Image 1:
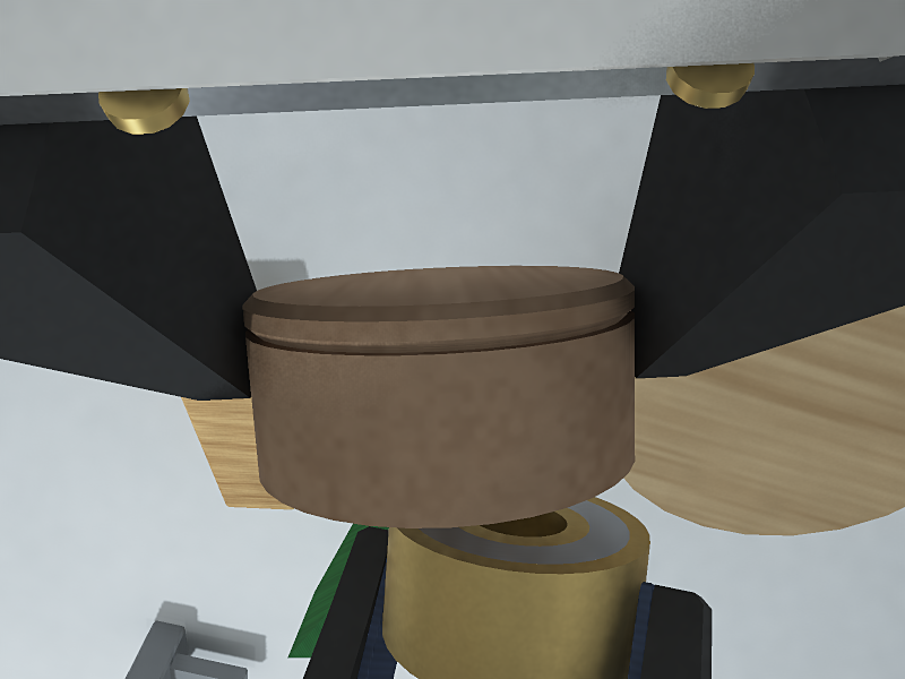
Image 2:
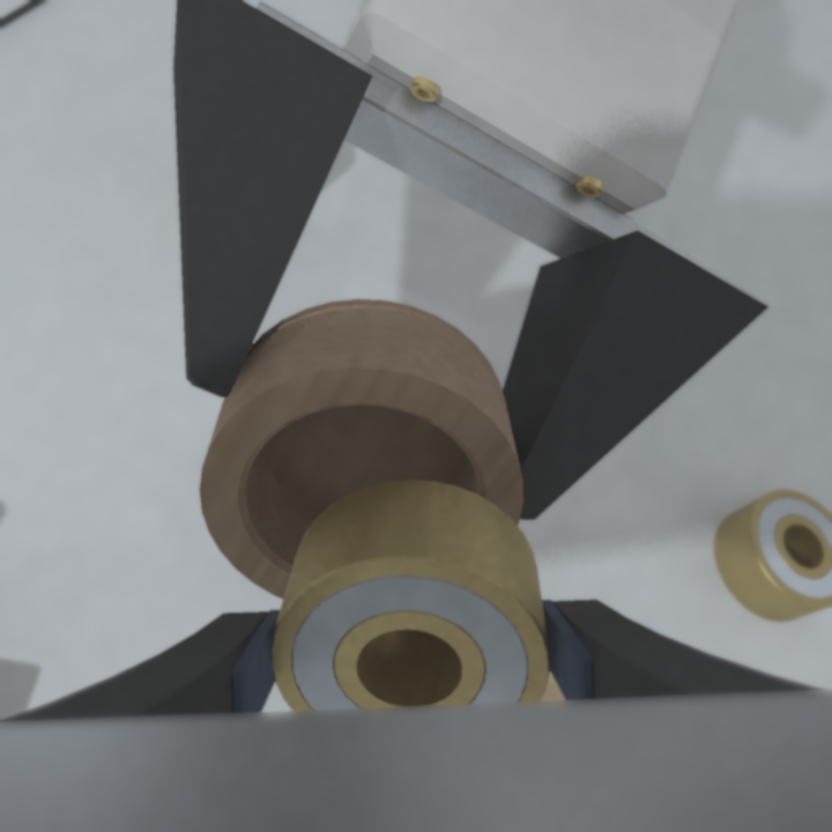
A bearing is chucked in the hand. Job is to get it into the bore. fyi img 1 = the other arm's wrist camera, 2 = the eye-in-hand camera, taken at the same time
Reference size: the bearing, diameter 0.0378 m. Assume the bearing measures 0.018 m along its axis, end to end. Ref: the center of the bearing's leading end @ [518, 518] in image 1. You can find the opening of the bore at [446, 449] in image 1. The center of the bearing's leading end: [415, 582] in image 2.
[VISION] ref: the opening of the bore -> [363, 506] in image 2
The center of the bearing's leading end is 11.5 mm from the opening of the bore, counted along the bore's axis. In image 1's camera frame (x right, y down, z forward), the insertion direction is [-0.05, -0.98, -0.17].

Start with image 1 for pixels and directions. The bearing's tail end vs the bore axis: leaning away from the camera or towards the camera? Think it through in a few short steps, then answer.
Leading end at [518, 518]
10 mm back along its center line: [512, 583]
If it were straight, that would be at [520, 581]
The difference has a component of 2.4 px towards the camera
At about 3.41 px/mm, that's 2.4 / 3.41 = 0.7 mm
Its tail end leans asin(0.7 / 10) = 4° that way, so its leading end points away from the camera
Answer: Towards
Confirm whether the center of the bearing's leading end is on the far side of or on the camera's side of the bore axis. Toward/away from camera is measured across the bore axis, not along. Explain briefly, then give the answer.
Image 1: leading end at [518, 518], bore at [446, 449]
Image 2: leading end at [415, 582], bore at [363, 506]
Let g be the gap along the axis, d the offset away from image 1's camera, and s the offset to the right in image 1
s ≈ 9.9 mm
In image 1 it looks 10.6 mm out along the axis: 0.95 g - 0.32 d + 0.02 s = 10.6
In image 2 it looks 11.5 mm out along the axis: 0.65 g + 0.7 d + 0.29 s = 11.5
Solving: g = 11.5 mm, d = 1.6 mm
Answer: Far side
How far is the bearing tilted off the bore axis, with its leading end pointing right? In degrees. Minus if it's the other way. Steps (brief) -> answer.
Leading end at [518, 518]
10 mm back along its center line: [512, 583]
If it were straight, that would be at [520, 581]
The difference has a component of 8.0 px left
At about 6.71 px/mm, that's 8.0 / 6.71 = 1.2 mm
Its tail end leans asin(1.2 / 10) = 7° that way, so its leading end points right
Answer: 7
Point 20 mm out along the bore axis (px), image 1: [453, 578]
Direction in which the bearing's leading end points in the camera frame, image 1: [0.07, -0.99, -0.11]
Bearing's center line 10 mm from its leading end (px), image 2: [412, 628]
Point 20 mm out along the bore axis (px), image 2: [359, 599]
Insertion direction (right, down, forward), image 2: [-0.03, -0.57, 0.82]
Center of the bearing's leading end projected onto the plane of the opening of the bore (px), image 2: [413, 532]
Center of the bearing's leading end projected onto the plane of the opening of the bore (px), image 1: [515, 443]
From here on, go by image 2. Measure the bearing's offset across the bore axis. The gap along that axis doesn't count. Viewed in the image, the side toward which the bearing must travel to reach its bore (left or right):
Left
